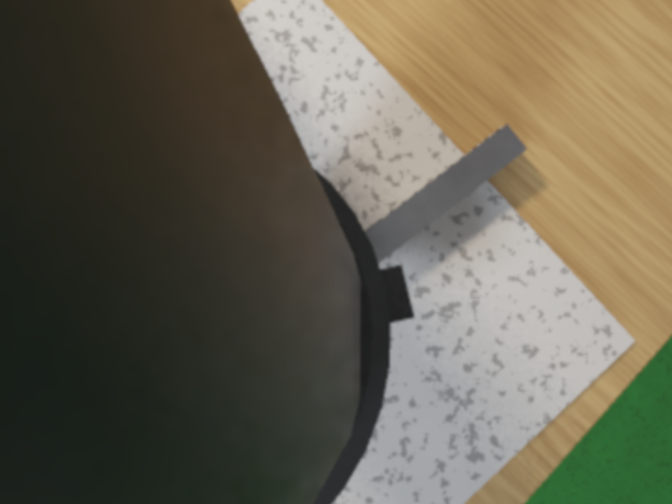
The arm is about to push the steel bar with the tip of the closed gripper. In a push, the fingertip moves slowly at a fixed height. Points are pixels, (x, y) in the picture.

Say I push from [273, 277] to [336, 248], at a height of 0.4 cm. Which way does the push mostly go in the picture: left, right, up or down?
right

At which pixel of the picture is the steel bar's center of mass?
[421, 208]

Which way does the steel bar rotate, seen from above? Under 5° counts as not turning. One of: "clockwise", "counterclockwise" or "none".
none
